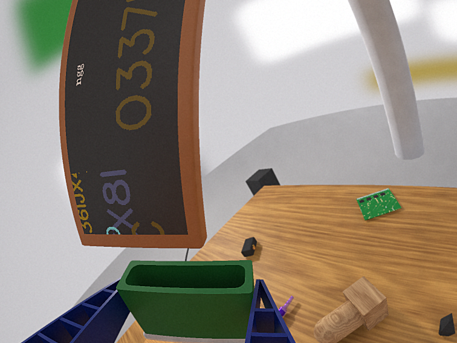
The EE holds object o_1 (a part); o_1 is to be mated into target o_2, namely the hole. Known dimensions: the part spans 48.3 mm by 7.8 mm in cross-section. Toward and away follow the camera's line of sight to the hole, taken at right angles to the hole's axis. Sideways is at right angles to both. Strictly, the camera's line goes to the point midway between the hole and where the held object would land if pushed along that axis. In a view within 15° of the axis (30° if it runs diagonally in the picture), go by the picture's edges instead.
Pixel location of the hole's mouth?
[181, 276]
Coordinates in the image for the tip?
[138, 242]
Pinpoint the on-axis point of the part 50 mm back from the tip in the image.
[119, 84]
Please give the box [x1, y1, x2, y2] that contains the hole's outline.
[125, 264, 245, 288]
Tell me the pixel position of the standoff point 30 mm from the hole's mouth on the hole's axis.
[162, 212]
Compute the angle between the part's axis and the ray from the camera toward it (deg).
65 degrees
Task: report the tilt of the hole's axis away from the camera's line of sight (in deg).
49 degrees
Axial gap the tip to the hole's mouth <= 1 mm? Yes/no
no
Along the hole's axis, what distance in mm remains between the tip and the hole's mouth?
24.5 mm
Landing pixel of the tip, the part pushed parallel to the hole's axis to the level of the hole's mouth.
[159, 293]
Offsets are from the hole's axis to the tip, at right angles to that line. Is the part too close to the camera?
Yes.
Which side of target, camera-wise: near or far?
Near.
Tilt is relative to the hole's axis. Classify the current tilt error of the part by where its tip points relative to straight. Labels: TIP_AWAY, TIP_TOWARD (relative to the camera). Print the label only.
TIP_TOWARD
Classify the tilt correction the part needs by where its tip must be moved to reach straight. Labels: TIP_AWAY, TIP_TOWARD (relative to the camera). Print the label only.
TIP_AWAY
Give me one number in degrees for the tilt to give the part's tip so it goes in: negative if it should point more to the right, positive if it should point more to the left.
-5°
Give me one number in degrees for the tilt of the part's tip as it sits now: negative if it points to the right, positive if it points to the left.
+5°
